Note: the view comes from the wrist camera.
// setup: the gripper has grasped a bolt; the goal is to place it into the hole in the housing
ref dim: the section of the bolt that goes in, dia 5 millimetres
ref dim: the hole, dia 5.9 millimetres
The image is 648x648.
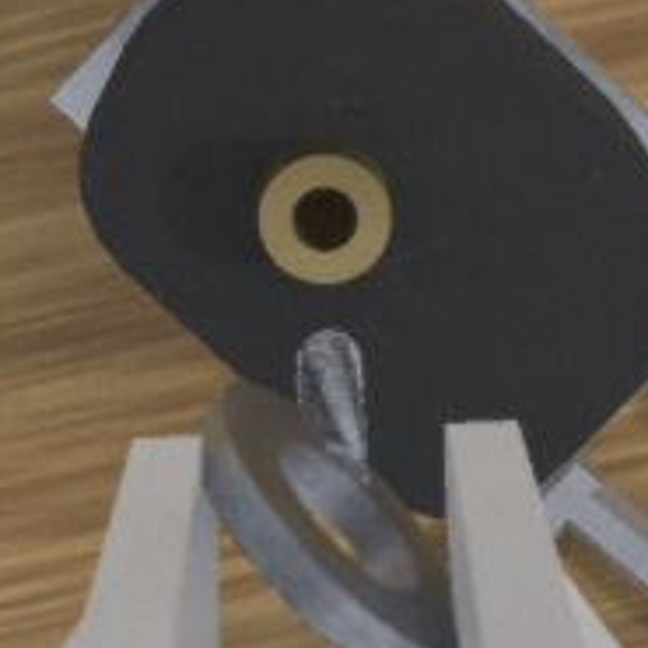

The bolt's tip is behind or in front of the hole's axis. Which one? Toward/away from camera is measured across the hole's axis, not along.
Behind
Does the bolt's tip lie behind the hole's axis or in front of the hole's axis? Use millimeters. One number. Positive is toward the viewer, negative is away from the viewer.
-4.0
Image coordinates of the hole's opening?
(324, 219)
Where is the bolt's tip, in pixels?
(329, 360)
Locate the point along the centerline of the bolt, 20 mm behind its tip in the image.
(330, 469)
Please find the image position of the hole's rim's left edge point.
(291, 220)
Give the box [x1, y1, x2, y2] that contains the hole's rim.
[291, 187, 357, 251]
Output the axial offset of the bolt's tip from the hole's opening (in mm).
23.9
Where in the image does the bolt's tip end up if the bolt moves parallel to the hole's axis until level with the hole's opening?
(326, 263)
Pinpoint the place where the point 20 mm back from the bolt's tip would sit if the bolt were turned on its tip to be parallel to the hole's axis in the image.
(331, 469)
